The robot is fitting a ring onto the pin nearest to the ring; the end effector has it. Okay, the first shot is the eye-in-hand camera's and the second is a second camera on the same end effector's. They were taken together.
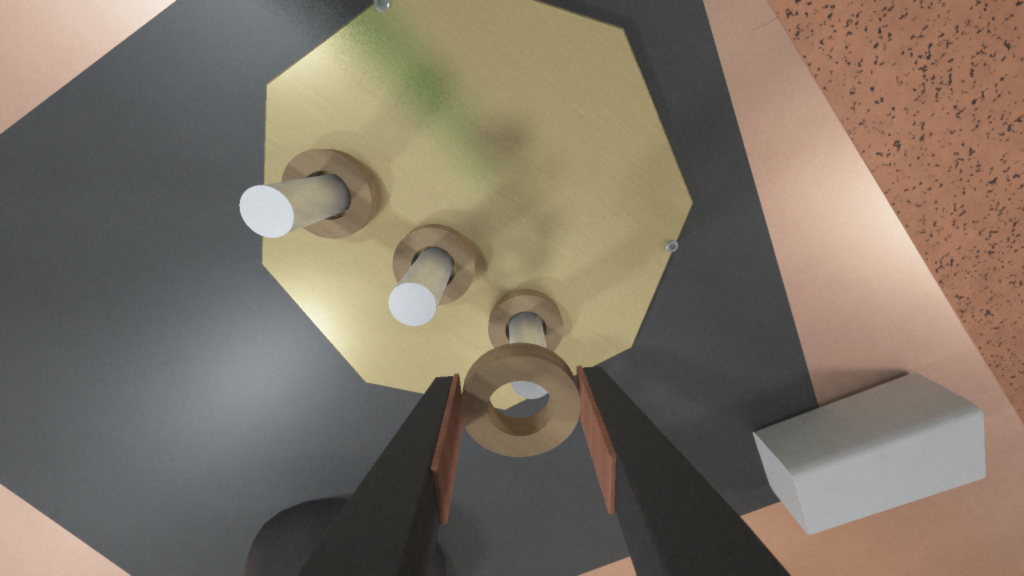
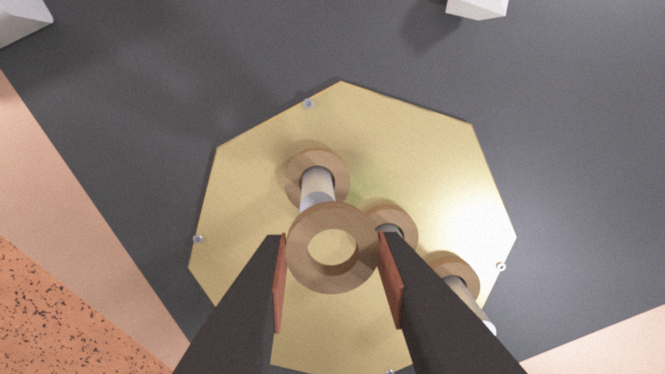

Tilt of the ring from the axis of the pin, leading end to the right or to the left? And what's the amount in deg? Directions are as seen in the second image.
0 deg

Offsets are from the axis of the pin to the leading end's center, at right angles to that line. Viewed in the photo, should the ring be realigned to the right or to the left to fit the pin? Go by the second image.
Left

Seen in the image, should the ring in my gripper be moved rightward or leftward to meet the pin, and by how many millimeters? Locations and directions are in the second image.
Leftward, 4.2 mm

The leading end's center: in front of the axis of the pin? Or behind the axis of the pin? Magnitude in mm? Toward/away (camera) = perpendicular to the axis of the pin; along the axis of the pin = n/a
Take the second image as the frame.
behind, 8.2 mm

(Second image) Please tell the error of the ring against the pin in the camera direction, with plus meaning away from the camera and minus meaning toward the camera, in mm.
+8.2 mm
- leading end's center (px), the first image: (519, 392)
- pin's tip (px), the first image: (532, 381)
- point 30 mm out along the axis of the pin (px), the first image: (540, 445)
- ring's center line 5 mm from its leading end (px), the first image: (520, 402)
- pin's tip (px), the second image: (318, 208)
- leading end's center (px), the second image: (331, 243)
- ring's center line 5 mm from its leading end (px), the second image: (332, 249)
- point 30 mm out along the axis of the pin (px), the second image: (319, 238)
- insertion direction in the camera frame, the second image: [-0.04, -0.27, 0.96]
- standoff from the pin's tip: 16.5 mm
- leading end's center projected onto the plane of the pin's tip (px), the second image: (329, 226)
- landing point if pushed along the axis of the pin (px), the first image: (517, 362)
